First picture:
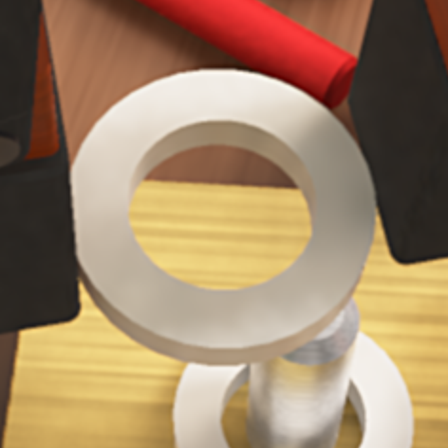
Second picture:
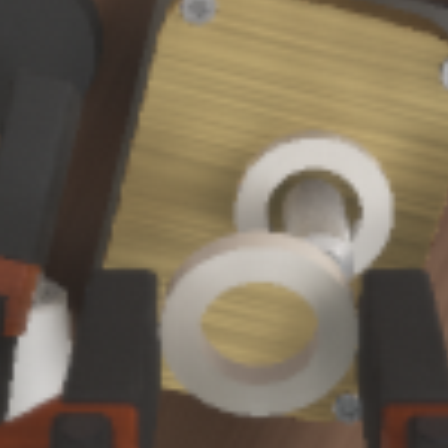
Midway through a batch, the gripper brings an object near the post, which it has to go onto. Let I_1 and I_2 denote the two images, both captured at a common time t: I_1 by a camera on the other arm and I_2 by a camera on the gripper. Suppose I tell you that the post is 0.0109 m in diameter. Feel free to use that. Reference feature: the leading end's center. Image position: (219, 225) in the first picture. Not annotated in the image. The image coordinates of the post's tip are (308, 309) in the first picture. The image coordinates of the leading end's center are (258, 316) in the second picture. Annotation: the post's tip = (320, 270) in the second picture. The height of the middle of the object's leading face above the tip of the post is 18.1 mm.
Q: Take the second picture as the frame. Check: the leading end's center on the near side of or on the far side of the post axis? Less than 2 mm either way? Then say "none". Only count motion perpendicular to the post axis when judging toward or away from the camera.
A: none
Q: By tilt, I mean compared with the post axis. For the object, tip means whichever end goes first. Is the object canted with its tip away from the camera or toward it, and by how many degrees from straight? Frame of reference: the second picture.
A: Tip toward the camera, 6.8°
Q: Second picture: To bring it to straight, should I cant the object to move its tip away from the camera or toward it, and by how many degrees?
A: Tip away from the camera, 6.8°
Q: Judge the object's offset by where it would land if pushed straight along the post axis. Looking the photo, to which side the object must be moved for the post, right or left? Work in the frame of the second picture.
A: Right
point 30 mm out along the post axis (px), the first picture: (333, 142)
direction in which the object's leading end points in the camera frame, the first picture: [-0.06, 0.51, 0.86]
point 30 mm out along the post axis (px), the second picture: (330, 358)
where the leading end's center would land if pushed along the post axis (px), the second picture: (258, 266)
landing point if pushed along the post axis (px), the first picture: (215, 319)
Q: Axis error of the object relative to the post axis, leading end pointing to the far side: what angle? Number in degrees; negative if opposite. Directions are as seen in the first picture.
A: 6.4
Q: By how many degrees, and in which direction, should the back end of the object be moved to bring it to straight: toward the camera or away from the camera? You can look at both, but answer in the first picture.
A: 6.4°, away from the camera
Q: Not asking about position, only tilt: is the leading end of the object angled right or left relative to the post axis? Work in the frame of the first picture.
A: left
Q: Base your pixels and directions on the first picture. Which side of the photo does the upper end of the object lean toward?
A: The right.
